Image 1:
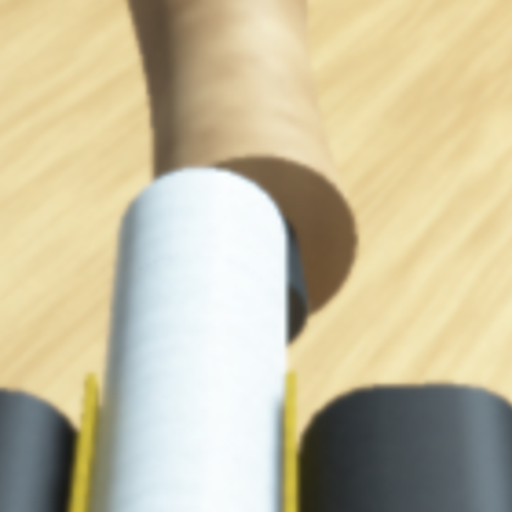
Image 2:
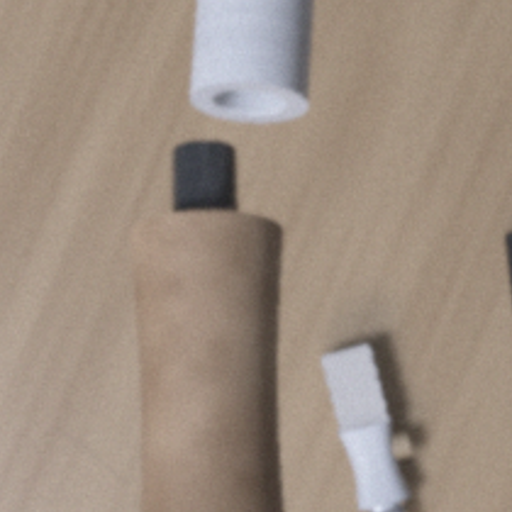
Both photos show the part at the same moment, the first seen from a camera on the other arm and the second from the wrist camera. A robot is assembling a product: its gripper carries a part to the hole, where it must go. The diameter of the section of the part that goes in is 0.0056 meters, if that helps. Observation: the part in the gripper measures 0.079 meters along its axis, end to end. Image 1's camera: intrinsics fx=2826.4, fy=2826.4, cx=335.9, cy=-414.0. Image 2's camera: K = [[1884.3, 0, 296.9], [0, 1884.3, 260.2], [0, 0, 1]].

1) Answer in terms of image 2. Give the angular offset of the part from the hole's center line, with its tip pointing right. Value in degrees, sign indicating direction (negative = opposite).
-5
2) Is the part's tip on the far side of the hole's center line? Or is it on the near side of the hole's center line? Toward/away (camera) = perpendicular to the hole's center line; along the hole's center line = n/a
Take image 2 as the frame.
Far side
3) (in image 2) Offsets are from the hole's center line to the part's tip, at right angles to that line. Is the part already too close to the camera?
No
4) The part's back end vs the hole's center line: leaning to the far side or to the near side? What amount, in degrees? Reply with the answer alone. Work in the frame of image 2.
0°
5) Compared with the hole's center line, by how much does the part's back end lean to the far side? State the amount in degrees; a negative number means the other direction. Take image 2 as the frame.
0
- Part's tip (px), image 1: (263, 317)
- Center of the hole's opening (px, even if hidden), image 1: (200, 242)
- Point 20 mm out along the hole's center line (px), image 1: (209, 65)
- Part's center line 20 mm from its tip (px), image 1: (237, 136)
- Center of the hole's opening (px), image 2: (249, 102)
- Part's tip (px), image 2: (204, 149)
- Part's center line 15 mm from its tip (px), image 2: (208, 321)
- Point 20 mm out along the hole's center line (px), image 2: (232, 341)
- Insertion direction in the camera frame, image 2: [0.06, -0.96, 0.26]
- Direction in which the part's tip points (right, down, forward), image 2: [-0.03, -0.96, 0.26]
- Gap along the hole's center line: 2 mm
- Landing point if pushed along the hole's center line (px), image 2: (205, 126)
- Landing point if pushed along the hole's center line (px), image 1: (262, 339)
